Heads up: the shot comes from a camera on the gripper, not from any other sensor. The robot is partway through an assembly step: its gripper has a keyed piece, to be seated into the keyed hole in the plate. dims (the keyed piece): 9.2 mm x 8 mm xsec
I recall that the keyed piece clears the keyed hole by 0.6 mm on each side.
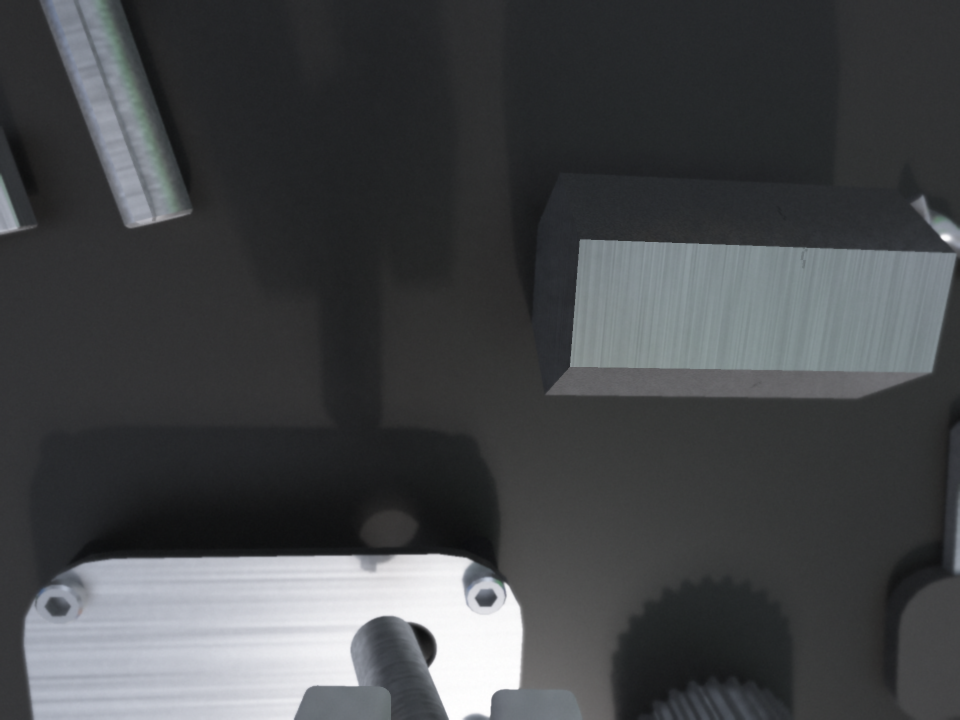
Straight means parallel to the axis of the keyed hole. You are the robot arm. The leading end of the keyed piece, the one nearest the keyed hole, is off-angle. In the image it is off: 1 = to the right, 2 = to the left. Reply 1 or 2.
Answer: 2

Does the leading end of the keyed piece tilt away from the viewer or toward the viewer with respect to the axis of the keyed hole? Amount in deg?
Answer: Away, 1.0°

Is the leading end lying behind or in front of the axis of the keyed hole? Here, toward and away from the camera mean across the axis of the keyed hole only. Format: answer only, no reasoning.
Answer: In front

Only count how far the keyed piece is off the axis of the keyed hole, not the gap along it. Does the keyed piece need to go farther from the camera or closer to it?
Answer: Farther from the camera, by 6.9 mm.

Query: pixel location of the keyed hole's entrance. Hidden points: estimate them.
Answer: [404, 650]

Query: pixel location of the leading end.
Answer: [381, 642]

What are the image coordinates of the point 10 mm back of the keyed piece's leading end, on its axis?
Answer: [400, 697]

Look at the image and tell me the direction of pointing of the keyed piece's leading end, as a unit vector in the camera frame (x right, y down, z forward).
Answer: [-0.33, -0.23, 0.91]

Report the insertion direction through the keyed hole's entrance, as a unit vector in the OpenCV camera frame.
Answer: [-0.10, -0.25, 0.96]

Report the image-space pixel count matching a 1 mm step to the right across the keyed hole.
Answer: 7.4

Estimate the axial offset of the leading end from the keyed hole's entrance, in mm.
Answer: 7.6 mm

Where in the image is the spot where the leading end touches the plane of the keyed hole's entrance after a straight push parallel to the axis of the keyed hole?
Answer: [383, 606]

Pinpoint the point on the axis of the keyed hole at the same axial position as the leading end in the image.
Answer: [404, 689]
